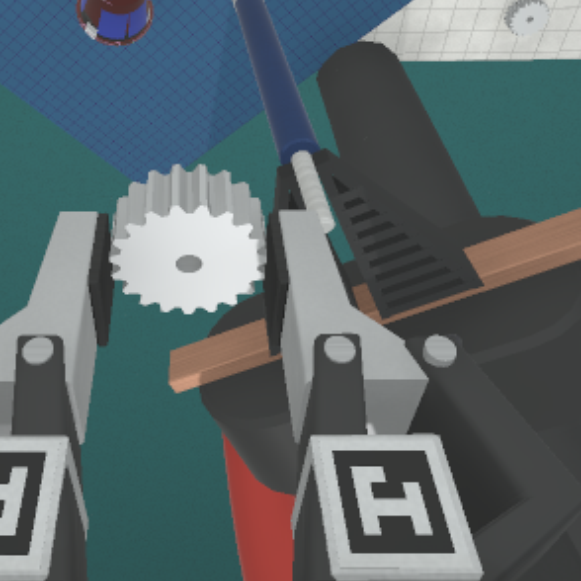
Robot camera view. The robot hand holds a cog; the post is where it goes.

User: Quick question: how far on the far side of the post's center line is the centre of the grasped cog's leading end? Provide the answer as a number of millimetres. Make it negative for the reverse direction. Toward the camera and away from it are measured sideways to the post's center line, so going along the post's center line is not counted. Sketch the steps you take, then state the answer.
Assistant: Leading end at (188, 221), post at (324, 228)
Gap along the axis ≈ 2.6 mm
Pushed straight on, it lands at (187, 213)
Its miss has a component of 43.2 px to the near side
Scale that way ≈ 3.23 px/mm
Offset = 43.2 / 3.23 = 13.4 mm
So: -13.4

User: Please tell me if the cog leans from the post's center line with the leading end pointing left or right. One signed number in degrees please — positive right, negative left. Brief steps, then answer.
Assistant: Leading end at (188, 221)
10 mm back along its center line: (188, 256)
If it were straight, that would be at (192, 256)
The difference has a component of 3.2 px left
At about 4.96 px/mm, that's 3.2 / 4.96 = 0.6 mm
Its tail end leans asin(0.6 / 10) = 3° that way, so its leading end points right
So: 3

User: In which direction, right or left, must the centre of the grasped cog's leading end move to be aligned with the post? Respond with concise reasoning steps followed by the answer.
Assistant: Leading end at (188, 221), post at (324, 228)
Gap along the axis ≈ 2.6 mm
Pushed straight on, it lands at (187, 213)
Its miss has a component of 130.1 px left
Scale that way ≈ 4.55 px/mm
Offset = 130.1 / 4.55 = 28.6 mm
So: right

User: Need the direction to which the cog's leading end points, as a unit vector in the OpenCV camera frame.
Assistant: [0.00, -0.63, 0.78]

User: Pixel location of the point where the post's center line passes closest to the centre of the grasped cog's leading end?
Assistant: (327, 236)
